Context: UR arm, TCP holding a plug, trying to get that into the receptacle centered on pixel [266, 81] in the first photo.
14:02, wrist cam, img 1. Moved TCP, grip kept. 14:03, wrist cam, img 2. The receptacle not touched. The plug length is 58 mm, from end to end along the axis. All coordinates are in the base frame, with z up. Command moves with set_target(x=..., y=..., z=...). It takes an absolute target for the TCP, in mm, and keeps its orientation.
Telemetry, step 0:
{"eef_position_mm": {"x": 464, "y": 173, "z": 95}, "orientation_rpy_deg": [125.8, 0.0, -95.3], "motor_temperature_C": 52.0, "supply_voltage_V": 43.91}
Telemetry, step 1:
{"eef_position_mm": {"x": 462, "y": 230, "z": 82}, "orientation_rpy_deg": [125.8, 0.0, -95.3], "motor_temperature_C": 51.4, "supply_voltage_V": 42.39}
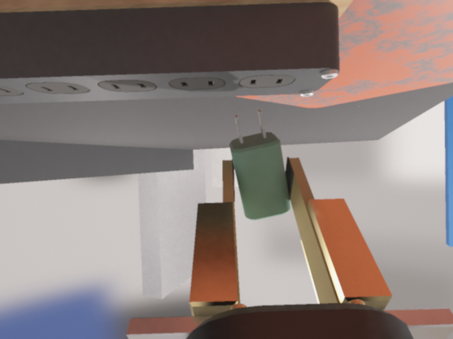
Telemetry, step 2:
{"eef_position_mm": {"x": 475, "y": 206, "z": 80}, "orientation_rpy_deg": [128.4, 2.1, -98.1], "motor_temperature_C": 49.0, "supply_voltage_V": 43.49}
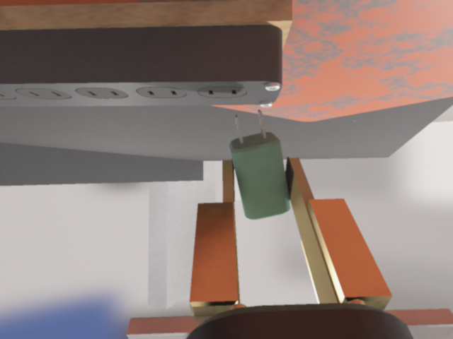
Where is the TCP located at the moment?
{"x": 475, "y": 206, "z": 80}

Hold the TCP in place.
set_target(x=475, y=206, z=80)
